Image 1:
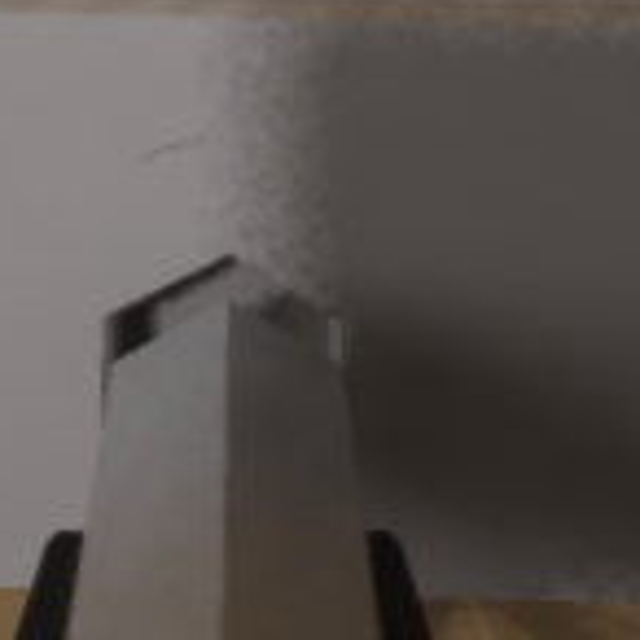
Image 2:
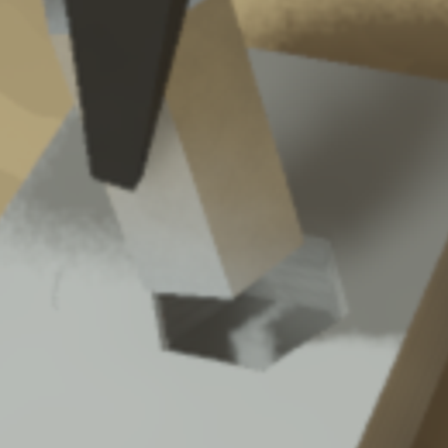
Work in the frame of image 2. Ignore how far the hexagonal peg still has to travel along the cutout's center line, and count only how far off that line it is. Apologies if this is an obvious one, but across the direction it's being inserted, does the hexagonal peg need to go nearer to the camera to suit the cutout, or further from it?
nearer
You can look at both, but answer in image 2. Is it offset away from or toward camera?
Away
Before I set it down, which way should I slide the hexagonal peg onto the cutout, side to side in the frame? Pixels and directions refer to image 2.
Right
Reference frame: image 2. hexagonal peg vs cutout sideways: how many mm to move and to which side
2.2 mm, right
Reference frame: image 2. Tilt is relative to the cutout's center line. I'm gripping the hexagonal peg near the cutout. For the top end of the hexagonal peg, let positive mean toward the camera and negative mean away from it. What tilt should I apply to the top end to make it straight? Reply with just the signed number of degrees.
3
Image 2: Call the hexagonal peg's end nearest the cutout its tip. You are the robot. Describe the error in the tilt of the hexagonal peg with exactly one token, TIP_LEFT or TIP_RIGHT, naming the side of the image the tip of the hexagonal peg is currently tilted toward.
TIP_RIGHT
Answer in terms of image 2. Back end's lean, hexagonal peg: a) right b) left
b
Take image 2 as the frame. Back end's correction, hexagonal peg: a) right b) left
a
